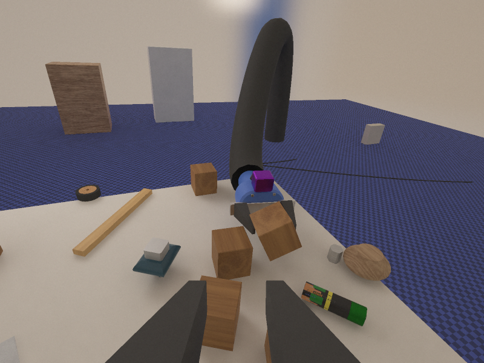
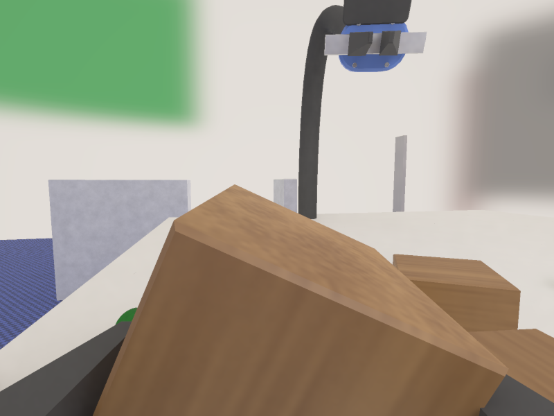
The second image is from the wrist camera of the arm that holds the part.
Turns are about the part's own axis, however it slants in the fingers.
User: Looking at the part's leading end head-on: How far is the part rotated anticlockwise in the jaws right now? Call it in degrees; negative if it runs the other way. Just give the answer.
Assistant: +24.9
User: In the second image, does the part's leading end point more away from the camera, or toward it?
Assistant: Away
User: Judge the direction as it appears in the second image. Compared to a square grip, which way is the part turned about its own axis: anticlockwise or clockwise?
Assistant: Clockwise
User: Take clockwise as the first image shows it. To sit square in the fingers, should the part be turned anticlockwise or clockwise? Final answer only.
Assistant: Clockwise
